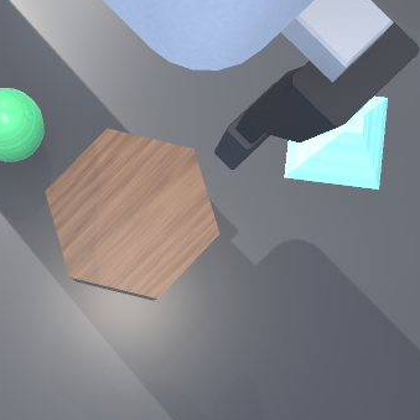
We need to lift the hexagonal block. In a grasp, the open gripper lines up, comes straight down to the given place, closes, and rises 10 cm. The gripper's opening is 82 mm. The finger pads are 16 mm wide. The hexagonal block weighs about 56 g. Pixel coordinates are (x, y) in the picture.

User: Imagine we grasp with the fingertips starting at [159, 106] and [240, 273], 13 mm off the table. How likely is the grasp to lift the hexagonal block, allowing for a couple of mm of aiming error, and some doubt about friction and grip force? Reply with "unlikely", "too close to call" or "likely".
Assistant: too close to call
